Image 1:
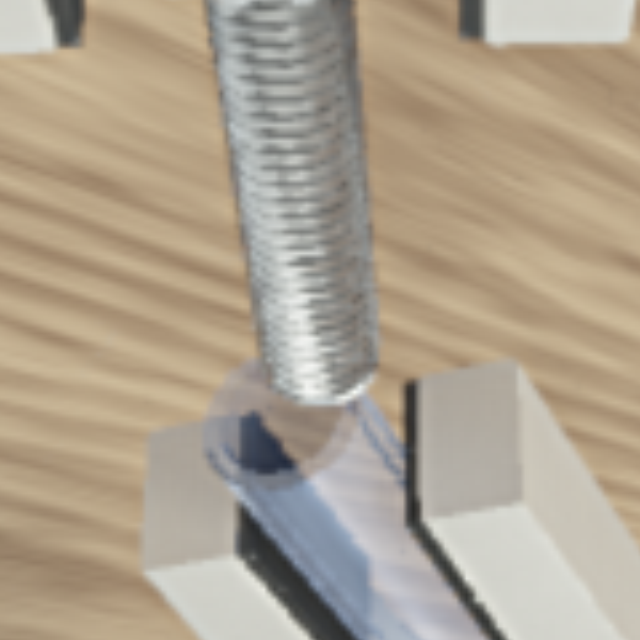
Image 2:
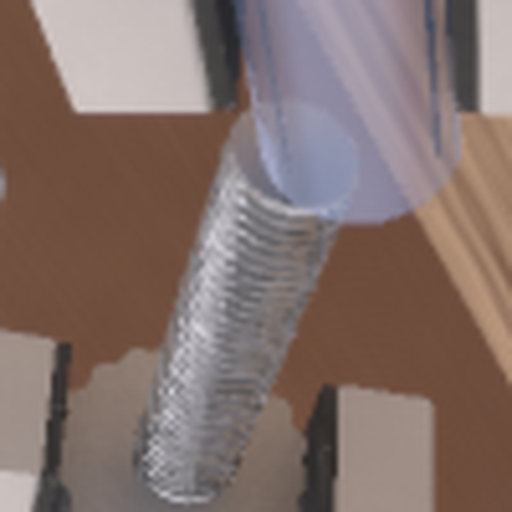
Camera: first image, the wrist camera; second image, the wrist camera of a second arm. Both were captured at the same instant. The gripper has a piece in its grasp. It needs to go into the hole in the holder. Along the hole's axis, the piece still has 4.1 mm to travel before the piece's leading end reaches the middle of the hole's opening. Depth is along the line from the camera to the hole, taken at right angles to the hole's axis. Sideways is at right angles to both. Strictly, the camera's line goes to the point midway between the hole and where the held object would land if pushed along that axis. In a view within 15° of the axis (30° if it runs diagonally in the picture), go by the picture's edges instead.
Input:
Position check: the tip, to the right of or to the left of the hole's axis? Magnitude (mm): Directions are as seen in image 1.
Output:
Right, 5.4 mm
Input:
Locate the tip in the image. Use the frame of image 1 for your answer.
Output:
[320, 359]
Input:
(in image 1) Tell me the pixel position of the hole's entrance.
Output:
[281, 416]
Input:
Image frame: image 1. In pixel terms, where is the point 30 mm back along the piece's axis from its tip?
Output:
[291, 101]
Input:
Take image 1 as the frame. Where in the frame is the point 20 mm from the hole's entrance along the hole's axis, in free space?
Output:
[178, 280]
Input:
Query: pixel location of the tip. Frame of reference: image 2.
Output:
[295, 153]
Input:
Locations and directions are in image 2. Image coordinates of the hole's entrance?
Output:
[361, 140]
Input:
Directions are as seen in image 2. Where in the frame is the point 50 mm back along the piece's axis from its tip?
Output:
[185, 454]
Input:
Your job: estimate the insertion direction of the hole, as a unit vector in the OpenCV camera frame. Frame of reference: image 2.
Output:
[0.02, -0.42, -0.91]
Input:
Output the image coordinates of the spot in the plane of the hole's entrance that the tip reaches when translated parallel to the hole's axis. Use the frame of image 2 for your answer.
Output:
[289, 117]
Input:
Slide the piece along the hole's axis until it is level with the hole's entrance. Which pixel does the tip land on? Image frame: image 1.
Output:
[338, 385]
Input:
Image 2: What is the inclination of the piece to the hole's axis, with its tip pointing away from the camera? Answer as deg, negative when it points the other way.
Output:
-5
